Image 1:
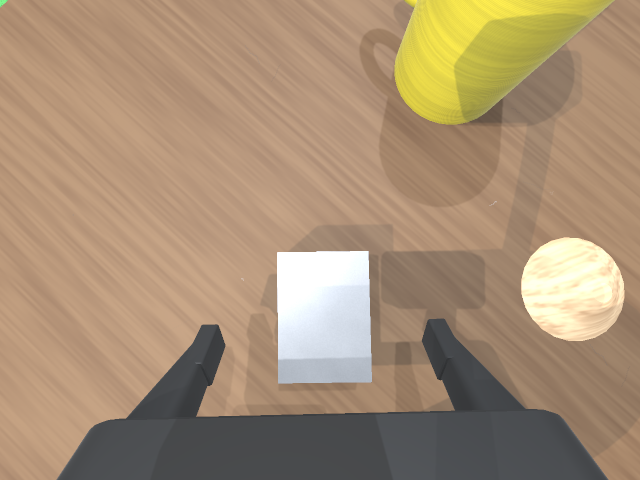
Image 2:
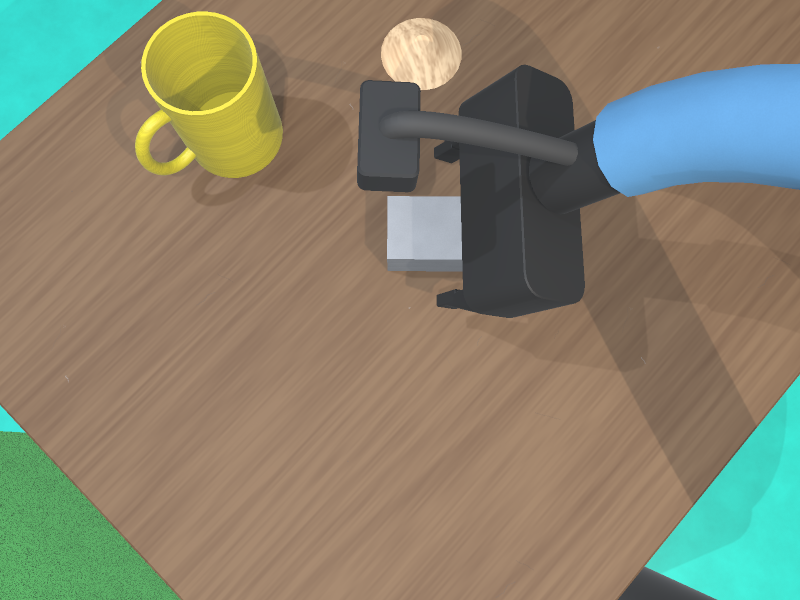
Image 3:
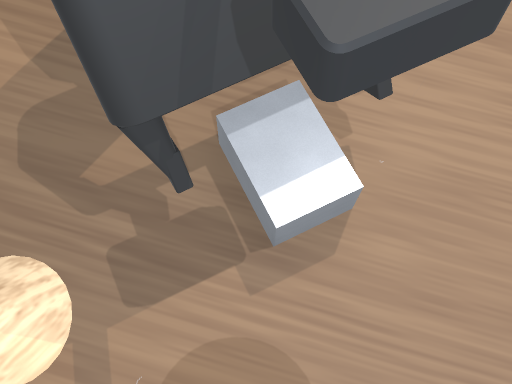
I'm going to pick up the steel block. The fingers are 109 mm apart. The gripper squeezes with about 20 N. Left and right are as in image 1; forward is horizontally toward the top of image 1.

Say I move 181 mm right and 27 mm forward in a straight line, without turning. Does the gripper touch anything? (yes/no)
yes
